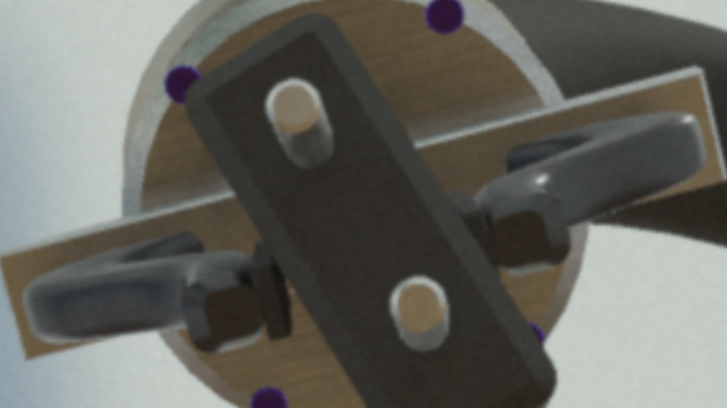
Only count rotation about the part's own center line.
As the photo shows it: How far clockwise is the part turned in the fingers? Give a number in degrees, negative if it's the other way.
-17

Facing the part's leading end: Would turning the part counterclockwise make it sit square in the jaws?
No

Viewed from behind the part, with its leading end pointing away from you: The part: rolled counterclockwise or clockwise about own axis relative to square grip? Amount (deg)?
Clockwise, 17 degrees
